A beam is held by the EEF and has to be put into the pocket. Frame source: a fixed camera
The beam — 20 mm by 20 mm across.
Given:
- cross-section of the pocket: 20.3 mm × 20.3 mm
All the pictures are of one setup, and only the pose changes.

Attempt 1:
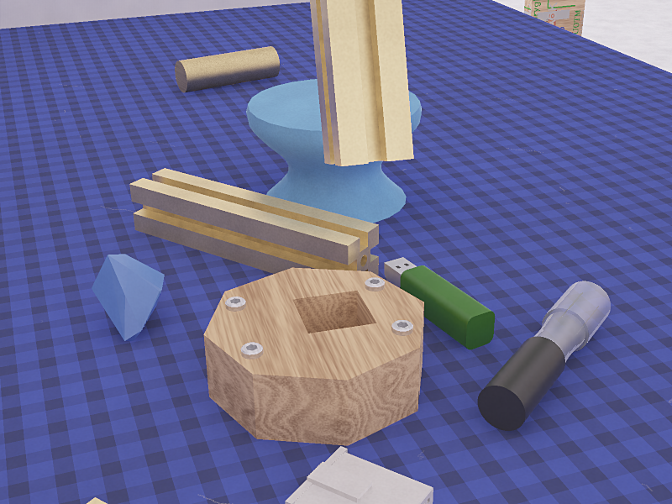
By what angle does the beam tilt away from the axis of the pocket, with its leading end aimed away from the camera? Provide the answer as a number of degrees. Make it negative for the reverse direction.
-18

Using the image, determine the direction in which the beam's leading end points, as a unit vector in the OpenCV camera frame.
[0.09, 0.98, 0.16]

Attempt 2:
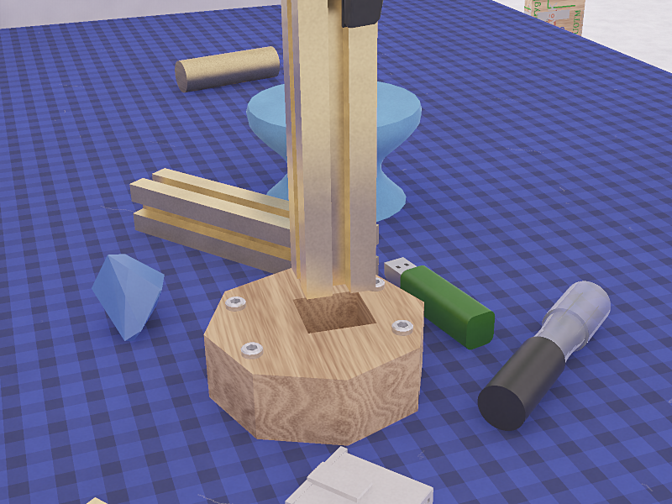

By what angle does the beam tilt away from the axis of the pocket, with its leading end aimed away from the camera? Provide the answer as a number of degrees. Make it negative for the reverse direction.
0

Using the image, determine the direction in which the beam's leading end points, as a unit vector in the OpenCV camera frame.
[0.01, 0.89, 0.45]

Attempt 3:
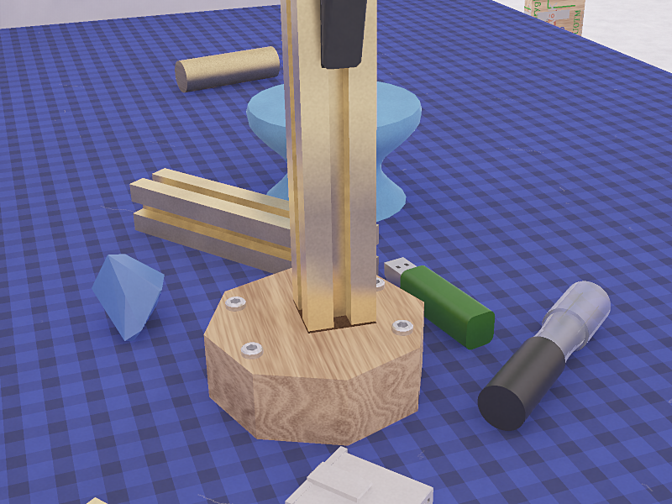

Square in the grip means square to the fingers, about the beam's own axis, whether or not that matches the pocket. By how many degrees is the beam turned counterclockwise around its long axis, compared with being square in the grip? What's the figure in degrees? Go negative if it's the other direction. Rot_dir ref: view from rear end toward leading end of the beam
0

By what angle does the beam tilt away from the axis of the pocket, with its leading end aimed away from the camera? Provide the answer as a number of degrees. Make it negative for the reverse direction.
0

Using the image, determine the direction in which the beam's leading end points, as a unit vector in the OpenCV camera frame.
[0.02, 0.89, 0.45]

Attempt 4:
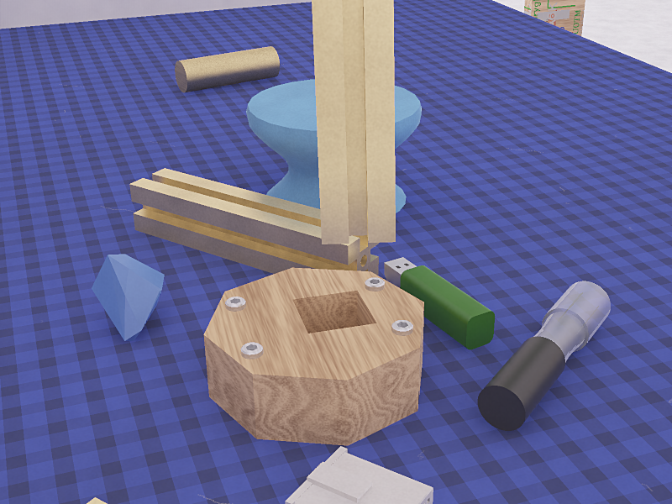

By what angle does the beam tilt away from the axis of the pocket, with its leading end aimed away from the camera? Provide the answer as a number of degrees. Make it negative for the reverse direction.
-4

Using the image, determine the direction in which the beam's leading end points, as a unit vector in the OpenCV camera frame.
[0.03, 0.92, 0.39]

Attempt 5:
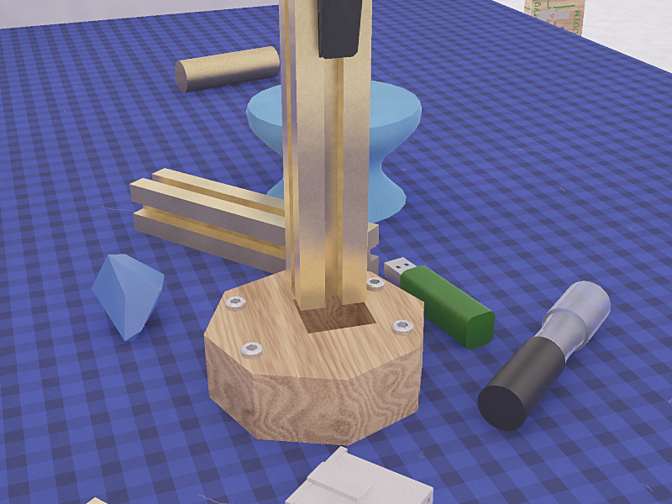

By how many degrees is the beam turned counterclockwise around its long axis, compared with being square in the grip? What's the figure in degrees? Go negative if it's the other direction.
-1

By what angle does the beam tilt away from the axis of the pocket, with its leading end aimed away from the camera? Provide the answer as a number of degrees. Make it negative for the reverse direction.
2

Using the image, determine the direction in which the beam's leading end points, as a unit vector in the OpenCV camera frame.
[0.00, 0.88, 0.48]

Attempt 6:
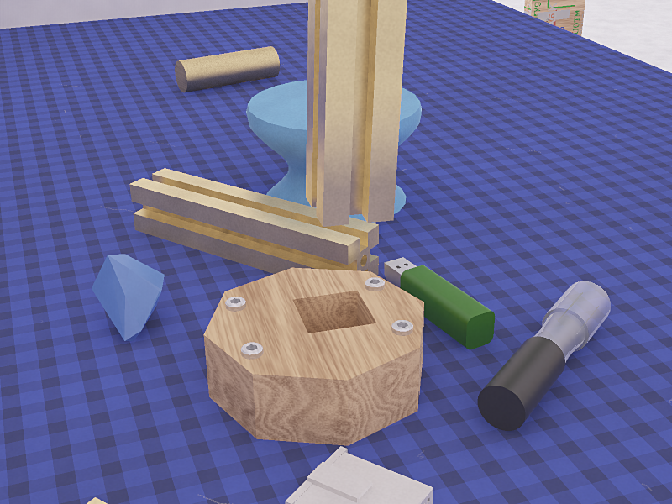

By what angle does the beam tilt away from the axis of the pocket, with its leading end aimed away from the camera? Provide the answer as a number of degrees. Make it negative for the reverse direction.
1

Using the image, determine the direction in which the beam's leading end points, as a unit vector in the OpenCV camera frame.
[-0.03, 0.89, 0.46]

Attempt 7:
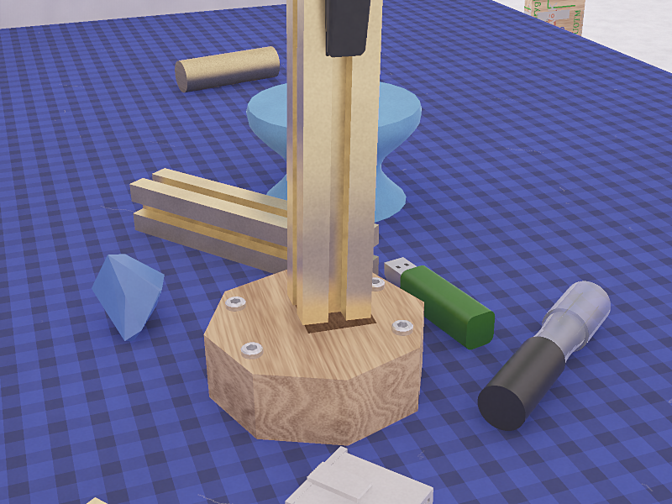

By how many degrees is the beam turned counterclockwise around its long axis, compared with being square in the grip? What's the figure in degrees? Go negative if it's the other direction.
0

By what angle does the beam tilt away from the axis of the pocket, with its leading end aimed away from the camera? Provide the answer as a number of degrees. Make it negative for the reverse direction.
-3

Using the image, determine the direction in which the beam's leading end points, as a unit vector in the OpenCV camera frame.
[-0.02, 0.92, 0.40]

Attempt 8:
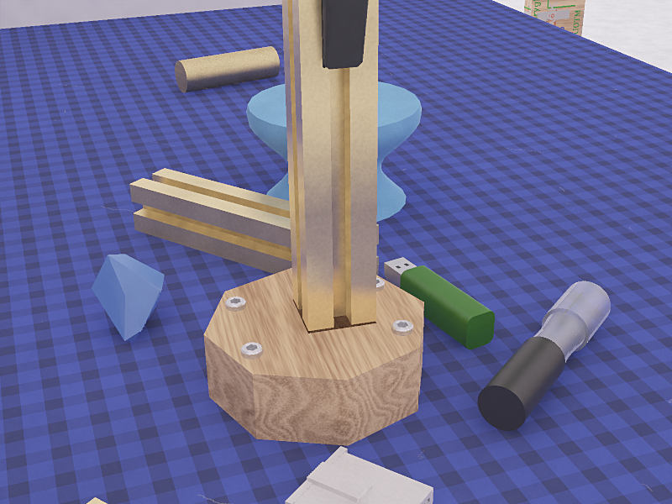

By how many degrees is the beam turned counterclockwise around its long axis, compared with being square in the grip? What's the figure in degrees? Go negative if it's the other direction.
0

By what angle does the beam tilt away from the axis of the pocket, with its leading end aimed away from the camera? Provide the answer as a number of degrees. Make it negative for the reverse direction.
0

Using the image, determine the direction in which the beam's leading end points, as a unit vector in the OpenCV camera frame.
[0.01, 0.89, 0.45]
